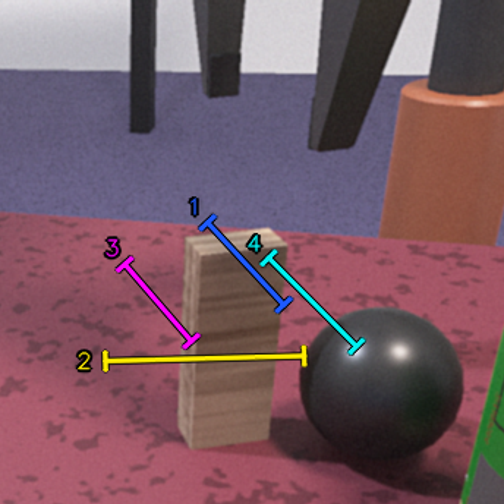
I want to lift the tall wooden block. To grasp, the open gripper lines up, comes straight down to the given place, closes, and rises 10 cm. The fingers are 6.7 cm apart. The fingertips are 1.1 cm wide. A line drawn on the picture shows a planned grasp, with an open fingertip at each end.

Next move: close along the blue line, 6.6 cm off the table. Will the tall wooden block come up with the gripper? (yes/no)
yes
